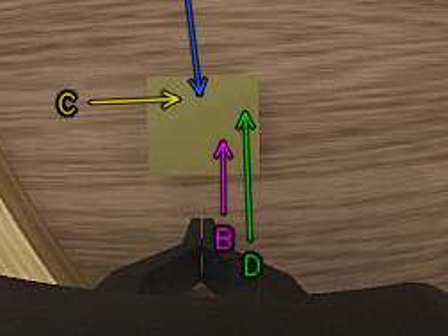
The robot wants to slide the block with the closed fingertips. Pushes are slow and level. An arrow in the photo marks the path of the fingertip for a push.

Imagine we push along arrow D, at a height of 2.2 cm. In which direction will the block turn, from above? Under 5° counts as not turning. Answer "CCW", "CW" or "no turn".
CCW
